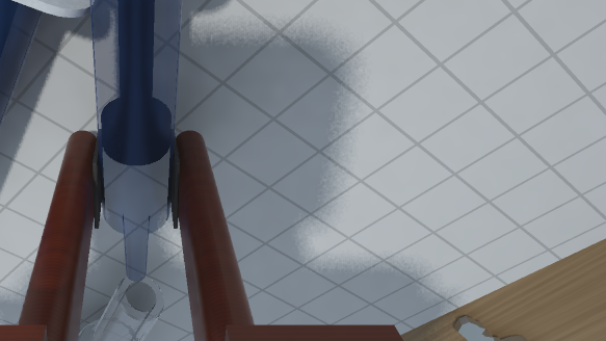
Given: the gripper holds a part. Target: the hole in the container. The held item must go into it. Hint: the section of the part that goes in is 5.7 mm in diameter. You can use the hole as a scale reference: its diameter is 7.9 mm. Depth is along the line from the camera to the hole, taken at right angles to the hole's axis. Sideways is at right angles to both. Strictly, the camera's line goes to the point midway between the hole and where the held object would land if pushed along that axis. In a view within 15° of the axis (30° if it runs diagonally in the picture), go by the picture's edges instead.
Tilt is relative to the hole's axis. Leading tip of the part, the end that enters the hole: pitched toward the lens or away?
Away
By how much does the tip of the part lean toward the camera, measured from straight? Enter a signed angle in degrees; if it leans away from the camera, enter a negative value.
-9°
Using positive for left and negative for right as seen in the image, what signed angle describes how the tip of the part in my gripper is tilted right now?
-16°
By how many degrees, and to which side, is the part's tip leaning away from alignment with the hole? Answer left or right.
16 degrees, right
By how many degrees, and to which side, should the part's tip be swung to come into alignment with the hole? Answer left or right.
16 degrees, left
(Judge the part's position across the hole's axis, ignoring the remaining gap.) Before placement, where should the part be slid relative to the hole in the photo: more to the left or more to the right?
It should be slid more to the right.
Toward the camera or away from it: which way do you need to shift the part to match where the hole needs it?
Away
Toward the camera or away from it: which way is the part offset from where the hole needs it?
Toward
